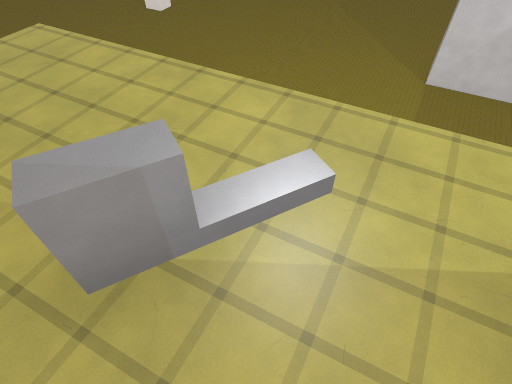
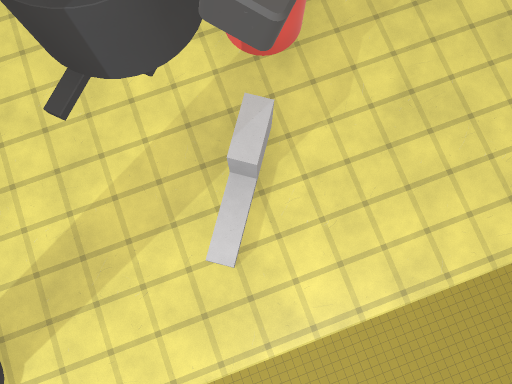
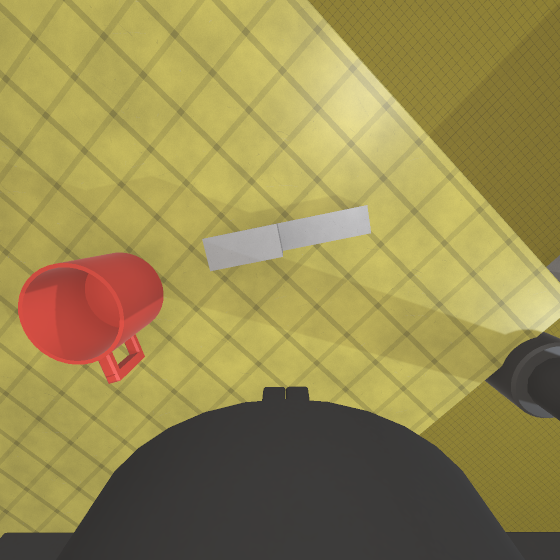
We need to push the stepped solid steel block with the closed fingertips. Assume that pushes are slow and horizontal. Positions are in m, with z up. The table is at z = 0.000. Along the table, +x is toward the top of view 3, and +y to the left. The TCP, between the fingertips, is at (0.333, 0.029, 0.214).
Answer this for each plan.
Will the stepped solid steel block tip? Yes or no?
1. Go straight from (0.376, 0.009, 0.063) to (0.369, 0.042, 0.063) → No
